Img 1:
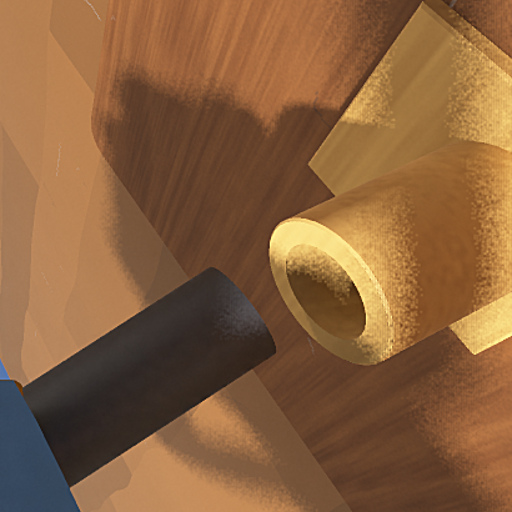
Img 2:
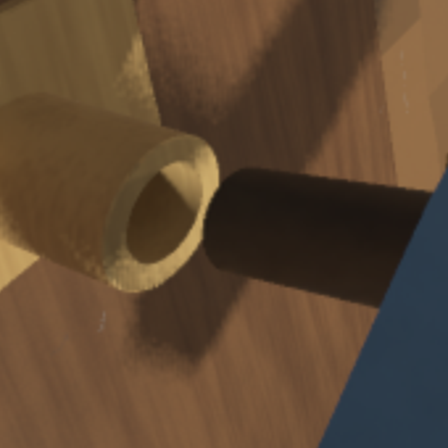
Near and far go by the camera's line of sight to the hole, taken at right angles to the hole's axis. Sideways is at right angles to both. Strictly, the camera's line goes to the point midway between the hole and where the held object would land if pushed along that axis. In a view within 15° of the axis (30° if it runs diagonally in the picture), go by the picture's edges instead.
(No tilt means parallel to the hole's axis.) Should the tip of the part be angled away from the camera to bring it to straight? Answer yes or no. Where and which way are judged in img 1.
yes
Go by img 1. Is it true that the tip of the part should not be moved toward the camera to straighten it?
Yes
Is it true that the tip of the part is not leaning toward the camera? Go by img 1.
No
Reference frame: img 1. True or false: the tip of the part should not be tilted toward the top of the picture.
True
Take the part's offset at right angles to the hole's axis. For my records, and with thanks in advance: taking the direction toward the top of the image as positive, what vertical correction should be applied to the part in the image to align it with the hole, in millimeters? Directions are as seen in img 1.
-2.8 mm
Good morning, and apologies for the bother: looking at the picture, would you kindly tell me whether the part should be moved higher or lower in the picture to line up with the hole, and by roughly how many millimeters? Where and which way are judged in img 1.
Lower, by 2.8 mm
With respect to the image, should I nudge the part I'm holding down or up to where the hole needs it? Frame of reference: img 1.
down
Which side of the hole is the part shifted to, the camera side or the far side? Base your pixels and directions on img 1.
The far side, 0.9 mm.
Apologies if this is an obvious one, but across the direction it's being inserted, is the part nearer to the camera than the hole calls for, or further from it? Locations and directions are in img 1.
further
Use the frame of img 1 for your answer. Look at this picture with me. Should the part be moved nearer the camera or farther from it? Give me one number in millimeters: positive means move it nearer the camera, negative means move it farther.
+0.9 mm
